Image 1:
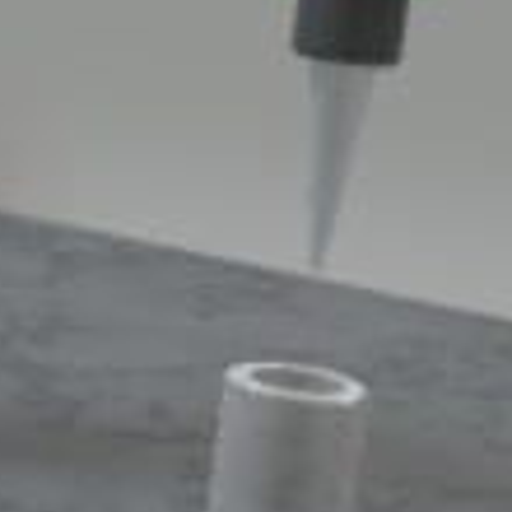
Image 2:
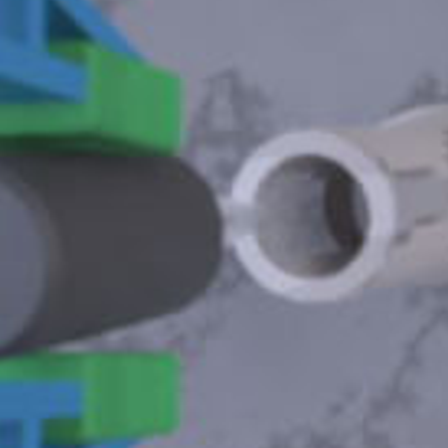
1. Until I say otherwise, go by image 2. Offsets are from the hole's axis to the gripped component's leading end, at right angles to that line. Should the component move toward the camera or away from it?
away

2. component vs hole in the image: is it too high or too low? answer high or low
high
